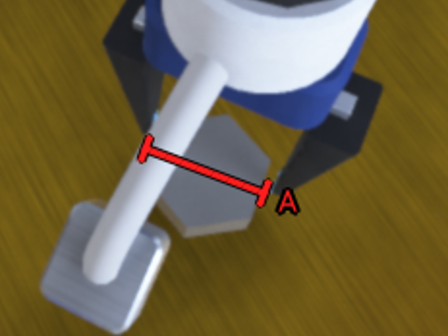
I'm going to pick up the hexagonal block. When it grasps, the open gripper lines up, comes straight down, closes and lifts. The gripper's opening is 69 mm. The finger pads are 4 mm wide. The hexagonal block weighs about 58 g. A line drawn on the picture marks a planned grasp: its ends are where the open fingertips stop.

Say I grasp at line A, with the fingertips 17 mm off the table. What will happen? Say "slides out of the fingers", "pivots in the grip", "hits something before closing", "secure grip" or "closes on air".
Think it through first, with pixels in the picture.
Open fingertips: (145, 148) and (264, 193)
Way in: clear.
The fingers overlap it by 4 mm from their tips.
Width at the pads: 59 mm
Once gripped, the pads press on it head-on.
Weight: about 58 g
Center of mass: (206, 175), 1 mm horizontally from the middle of where it's gripped
The pads can hold that.
Answer: secure grip
